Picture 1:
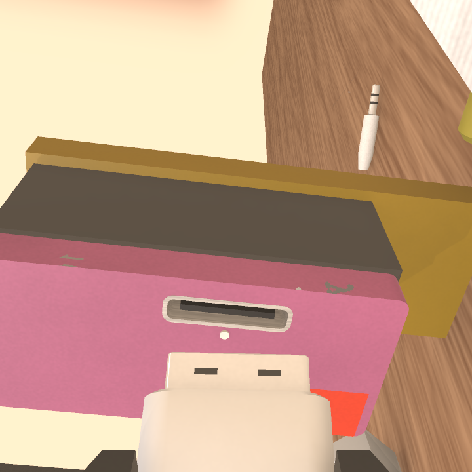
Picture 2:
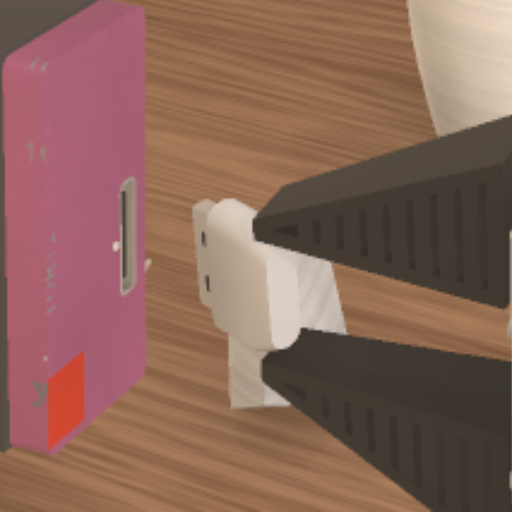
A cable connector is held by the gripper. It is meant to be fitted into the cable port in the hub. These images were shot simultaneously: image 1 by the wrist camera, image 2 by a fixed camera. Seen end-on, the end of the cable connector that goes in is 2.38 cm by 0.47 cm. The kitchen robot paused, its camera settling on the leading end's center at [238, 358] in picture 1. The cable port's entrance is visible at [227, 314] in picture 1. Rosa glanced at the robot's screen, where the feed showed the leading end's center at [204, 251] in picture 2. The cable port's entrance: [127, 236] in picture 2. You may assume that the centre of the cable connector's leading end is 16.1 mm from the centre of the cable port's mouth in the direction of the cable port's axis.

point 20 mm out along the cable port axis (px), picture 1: [226, 389]
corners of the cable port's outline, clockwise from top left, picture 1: [167, 298], [289, 310], [285, 329], [166, 317]
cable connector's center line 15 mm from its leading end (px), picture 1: [235, 448]
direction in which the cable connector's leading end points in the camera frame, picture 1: [0.03, -0.82, 0.57]
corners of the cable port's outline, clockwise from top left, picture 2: [121, 187], [133, 178], [133, 284], [122, 293]
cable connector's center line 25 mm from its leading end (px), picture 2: [281, 295]
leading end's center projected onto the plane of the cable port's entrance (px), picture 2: [136, 236]
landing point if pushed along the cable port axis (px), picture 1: [237, 300]

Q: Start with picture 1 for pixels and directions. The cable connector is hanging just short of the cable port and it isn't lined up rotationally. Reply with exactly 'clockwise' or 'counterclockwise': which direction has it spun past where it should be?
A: counterclockwise

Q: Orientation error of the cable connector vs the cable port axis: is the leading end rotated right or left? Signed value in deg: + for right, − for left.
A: 1

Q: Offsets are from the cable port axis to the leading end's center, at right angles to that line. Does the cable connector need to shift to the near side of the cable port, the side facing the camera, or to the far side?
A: far

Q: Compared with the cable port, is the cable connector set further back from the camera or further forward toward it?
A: Further forward

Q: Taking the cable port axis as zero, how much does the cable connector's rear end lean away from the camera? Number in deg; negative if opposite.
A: 24

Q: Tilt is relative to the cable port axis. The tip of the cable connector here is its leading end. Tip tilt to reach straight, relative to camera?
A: 24° away from the camera.

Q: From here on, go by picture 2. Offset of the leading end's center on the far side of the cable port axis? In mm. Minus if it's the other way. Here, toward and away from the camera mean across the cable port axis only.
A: 4.0

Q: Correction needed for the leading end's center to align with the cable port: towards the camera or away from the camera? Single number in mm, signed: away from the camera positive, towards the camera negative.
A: -4.0
